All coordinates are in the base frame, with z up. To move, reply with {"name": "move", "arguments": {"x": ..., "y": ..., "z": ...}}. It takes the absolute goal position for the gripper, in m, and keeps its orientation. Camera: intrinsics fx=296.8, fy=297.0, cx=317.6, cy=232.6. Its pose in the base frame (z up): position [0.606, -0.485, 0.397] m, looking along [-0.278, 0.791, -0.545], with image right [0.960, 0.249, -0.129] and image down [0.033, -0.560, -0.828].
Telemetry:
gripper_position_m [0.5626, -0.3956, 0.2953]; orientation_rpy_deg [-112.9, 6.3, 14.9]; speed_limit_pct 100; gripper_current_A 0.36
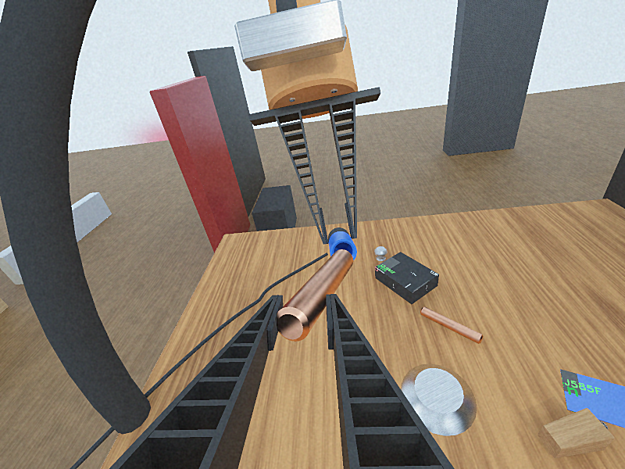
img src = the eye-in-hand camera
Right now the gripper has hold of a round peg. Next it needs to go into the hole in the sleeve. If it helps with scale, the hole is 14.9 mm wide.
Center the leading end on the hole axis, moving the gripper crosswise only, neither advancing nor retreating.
{"name": "move", "arguments": {"x": 0.5652, "y": -0.3961, "z": 0.2923}}

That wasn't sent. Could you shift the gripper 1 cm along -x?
{"name": "move", "arguments": {"x": 0.5526, "y": -0.3956, "z": 0.2953}}
